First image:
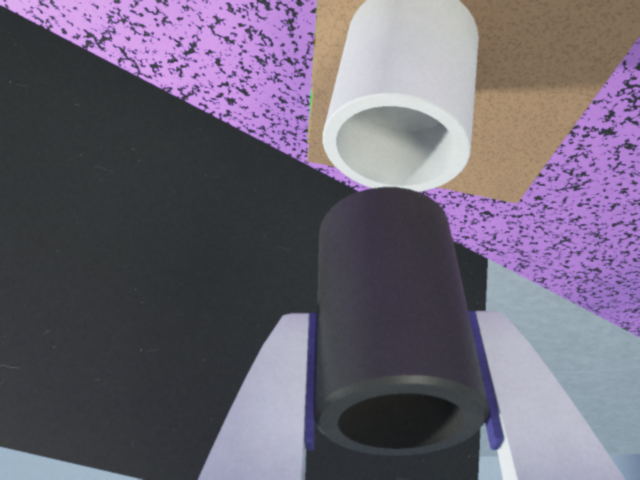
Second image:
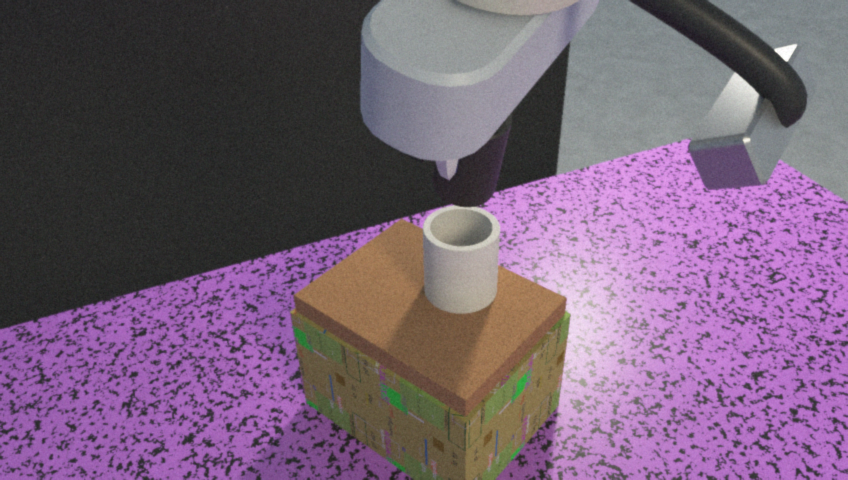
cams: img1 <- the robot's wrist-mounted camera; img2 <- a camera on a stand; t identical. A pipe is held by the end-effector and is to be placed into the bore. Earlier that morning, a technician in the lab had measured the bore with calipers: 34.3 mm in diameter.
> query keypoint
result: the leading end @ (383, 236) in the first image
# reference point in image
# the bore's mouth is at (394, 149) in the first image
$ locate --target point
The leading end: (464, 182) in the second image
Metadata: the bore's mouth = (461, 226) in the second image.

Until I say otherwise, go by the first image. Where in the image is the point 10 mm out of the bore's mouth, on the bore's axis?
(390, 177)
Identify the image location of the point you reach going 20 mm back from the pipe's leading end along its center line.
(389, 298)
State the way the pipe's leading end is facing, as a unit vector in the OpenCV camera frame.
[0.01, -0.73, 0.68]
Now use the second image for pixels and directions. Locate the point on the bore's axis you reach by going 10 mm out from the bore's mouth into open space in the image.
(461, 212)
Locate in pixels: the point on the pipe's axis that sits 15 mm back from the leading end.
(467, 163)
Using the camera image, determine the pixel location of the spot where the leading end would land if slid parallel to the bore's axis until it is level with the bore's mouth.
(463, 228)
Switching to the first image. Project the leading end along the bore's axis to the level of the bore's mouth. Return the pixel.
(398, 145)
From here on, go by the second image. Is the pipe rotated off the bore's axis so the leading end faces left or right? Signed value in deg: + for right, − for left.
-6
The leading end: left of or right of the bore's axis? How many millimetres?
1.2 mm right
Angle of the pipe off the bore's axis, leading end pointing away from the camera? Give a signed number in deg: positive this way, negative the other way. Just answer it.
+16
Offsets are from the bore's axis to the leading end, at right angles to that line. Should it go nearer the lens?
No
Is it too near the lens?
Yes
